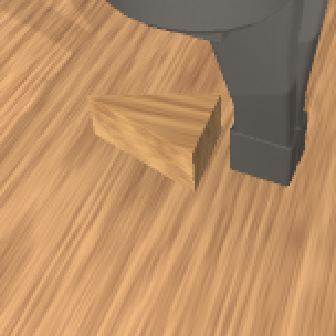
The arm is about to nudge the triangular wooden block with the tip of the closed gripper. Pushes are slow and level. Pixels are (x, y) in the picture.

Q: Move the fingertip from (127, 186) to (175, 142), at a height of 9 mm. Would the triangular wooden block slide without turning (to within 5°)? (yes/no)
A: no
